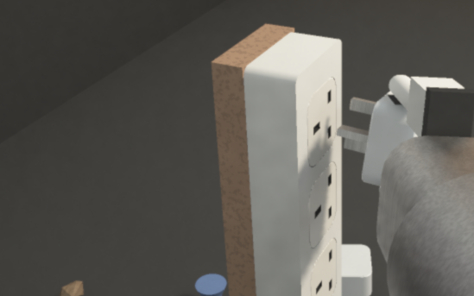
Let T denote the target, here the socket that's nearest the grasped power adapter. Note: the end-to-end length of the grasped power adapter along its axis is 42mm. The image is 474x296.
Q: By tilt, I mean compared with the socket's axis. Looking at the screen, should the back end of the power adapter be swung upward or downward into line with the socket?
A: upward
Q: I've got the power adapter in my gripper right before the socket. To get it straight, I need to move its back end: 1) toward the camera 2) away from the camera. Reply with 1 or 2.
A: 1
